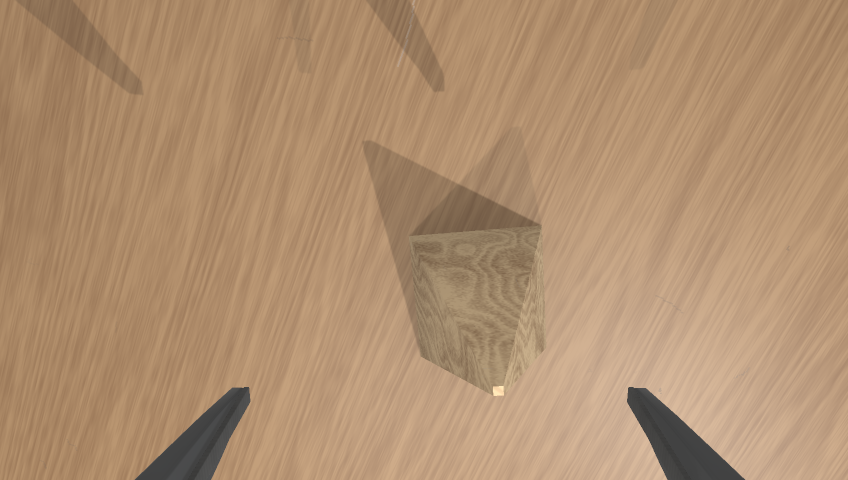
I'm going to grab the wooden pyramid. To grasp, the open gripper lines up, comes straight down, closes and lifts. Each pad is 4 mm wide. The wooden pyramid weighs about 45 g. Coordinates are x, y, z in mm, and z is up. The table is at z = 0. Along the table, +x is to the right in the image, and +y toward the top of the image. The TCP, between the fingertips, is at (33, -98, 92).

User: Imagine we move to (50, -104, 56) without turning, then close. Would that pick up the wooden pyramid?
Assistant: Yes

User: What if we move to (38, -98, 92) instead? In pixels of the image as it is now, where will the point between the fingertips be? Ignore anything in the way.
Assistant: (456, 394)

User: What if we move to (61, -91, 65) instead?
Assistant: (531, 326)
